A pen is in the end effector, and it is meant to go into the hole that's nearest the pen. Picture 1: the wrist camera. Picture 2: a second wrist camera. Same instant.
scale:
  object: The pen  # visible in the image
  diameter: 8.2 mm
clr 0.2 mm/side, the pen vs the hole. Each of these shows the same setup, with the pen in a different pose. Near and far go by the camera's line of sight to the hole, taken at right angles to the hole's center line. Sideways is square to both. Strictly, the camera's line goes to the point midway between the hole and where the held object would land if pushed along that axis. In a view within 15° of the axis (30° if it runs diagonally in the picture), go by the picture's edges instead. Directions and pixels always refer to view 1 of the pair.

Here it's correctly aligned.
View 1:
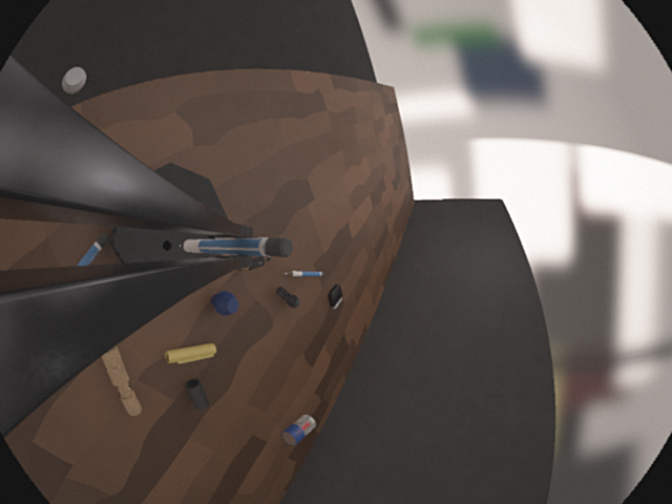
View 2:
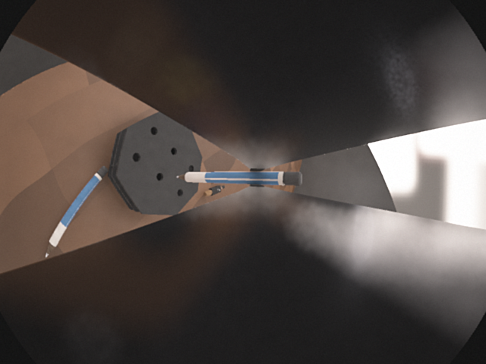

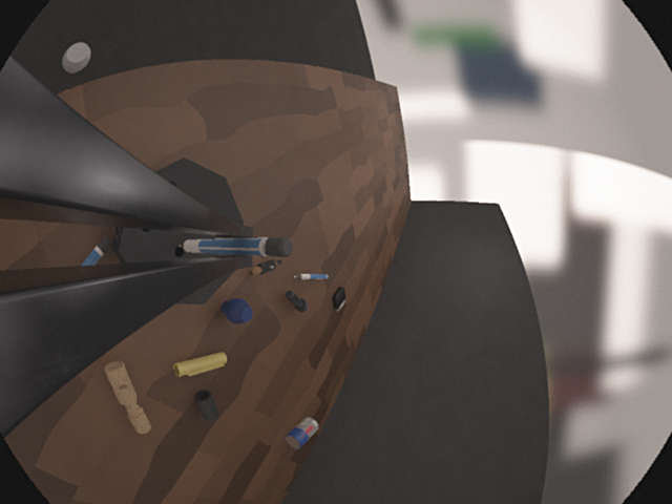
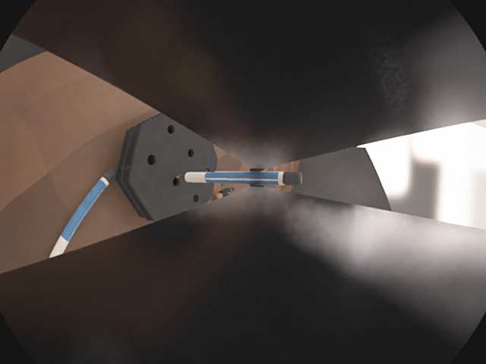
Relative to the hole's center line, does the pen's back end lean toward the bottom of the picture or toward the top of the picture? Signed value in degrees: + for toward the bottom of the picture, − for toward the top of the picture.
-2

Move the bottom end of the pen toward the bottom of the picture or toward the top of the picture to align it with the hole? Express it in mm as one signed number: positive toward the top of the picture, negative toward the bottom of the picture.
-4

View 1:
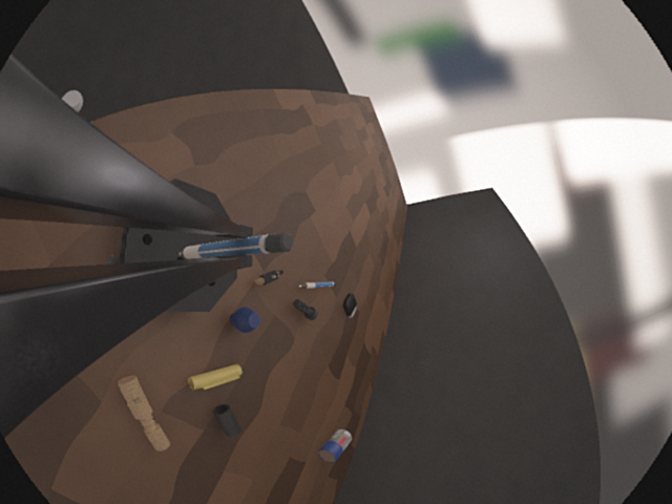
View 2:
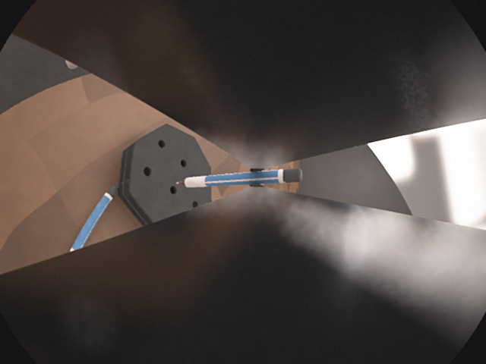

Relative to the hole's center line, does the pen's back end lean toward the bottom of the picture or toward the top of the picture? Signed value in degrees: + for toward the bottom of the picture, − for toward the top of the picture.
6

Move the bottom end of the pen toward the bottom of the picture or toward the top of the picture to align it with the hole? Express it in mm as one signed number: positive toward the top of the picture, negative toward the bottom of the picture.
-6

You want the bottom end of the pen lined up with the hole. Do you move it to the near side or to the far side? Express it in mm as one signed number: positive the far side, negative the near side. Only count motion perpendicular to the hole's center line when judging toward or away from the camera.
5

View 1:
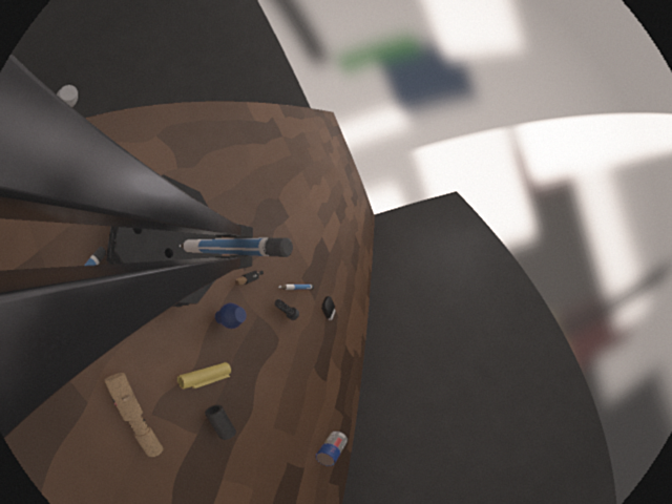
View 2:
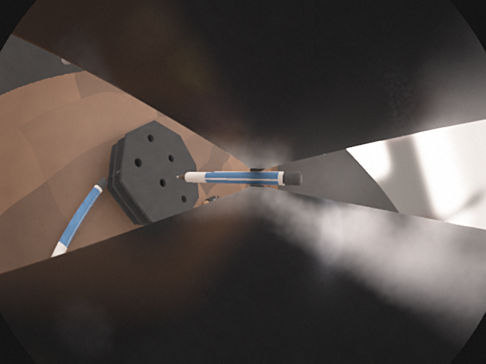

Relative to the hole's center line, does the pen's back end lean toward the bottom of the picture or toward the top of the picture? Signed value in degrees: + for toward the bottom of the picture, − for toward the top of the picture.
11

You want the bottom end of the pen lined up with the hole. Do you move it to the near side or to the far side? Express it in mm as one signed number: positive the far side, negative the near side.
2

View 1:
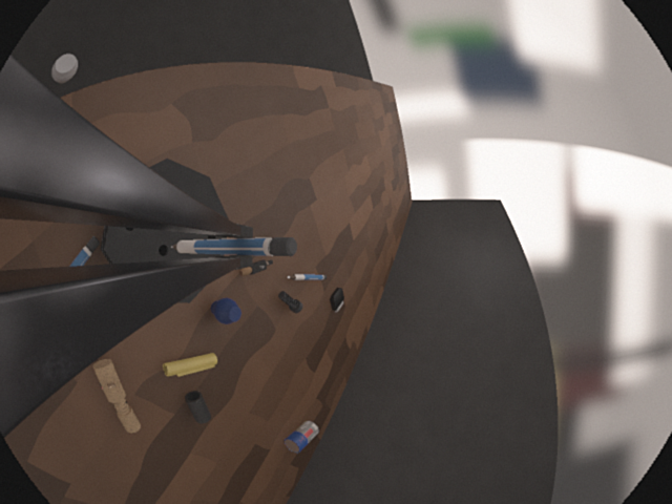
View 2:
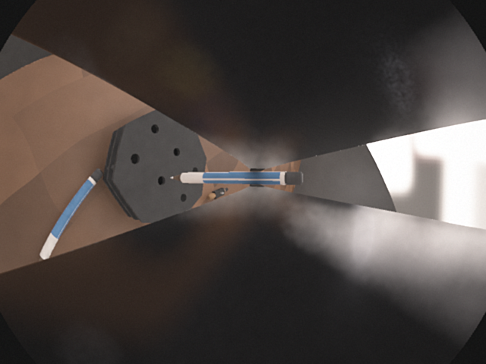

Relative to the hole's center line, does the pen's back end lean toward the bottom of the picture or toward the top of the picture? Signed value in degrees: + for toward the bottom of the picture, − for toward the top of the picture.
-1

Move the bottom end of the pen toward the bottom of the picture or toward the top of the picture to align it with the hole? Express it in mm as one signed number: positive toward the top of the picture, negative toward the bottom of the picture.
-3

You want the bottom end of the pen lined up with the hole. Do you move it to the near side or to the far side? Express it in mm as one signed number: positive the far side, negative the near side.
-2

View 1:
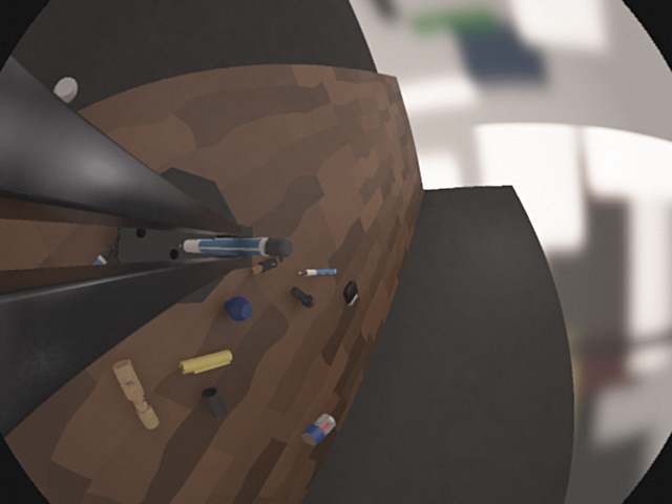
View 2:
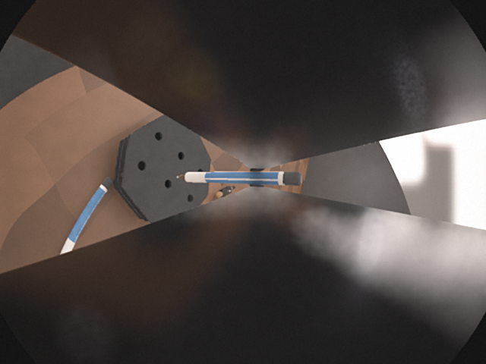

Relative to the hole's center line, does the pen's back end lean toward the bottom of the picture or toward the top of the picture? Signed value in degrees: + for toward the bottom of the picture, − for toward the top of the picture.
2

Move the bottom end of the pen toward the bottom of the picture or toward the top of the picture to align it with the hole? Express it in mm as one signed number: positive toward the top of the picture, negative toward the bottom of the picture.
-6

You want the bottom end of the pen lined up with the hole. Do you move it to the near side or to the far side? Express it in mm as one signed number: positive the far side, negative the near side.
1
